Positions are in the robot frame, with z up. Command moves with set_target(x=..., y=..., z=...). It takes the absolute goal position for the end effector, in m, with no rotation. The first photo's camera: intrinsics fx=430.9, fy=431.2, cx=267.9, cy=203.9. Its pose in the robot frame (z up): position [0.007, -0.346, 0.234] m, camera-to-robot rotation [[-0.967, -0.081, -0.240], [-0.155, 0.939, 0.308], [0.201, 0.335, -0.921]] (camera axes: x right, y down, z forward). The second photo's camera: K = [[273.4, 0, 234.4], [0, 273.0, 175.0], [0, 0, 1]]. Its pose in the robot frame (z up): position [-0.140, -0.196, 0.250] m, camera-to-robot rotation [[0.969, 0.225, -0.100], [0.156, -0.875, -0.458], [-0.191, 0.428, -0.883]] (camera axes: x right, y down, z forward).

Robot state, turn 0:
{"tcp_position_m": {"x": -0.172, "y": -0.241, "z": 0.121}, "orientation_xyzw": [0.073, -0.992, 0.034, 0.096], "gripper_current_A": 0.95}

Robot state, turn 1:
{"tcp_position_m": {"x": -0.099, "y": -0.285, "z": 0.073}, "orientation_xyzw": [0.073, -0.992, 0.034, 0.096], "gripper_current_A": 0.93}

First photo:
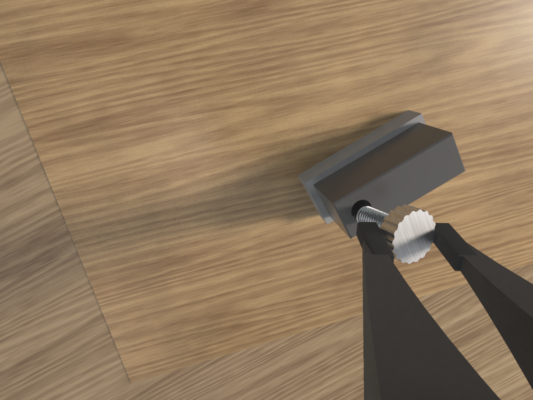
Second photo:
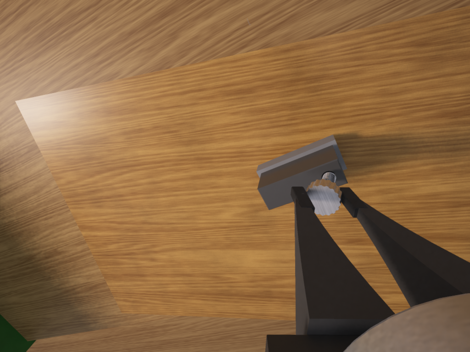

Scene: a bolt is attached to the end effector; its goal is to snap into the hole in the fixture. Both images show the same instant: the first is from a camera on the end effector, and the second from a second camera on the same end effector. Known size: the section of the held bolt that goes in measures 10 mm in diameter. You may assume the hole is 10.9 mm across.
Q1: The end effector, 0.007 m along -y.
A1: set_target(x=-0.099, y=-0.292, z=0.073)
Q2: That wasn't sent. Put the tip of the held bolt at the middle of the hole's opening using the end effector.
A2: set_target(x=-0.099, y=-0.287, z=0.069)
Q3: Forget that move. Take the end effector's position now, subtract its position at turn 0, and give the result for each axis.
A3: {"x": 0.073, "y": -0.044, "z": -0.048}
